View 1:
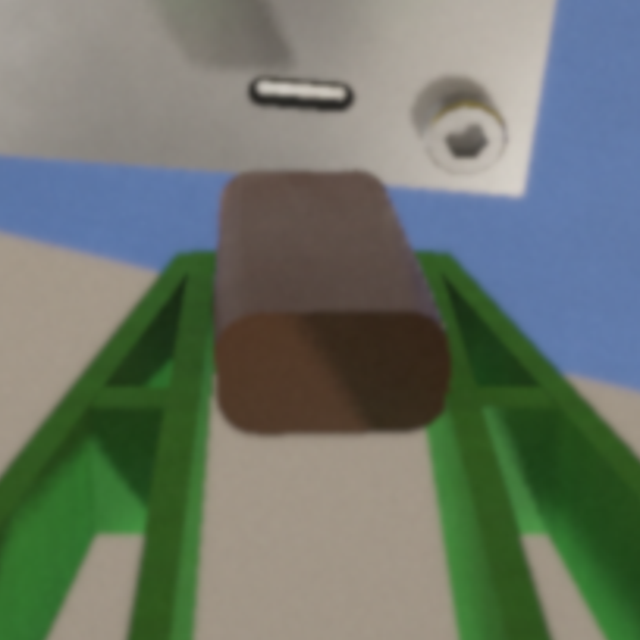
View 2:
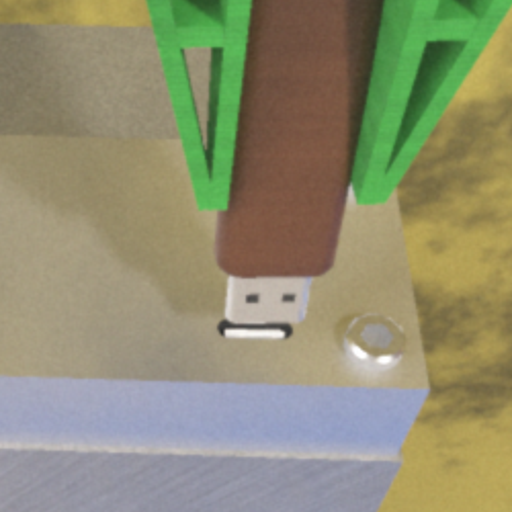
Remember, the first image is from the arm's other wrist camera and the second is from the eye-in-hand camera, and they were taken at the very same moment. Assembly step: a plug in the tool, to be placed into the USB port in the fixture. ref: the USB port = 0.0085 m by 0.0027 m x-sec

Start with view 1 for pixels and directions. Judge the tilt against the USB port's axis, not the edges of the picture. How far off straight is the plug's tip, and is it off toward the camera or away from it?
15°, away from the camera

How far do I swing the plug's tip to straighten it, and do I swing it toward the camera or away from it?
15°, toward the camera

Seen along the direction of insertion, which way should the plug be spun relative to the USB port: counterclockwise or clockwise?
It should be spun clockwise.

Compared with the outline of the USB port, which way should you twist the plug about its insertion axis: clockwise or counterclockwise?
Twist it clockwise.

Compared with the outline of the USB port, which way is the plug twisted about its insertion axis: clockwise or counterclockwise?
It's twisted counterclockwise.

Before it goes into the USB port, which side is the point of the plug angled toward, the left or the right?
It's angled toward the left.

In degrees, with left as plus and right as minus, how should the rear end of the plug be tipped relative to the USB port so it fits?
+2°

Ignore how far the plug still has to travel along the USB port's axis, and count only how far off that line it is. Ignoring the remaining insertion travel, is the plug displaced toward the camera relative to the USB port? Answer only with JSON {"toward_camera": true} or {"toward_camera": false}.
{"toward_camera": false}

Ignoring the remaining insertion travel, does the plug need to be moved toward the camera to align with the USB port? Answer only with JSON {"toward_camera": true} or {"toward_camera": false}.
{"toward_camera": true}
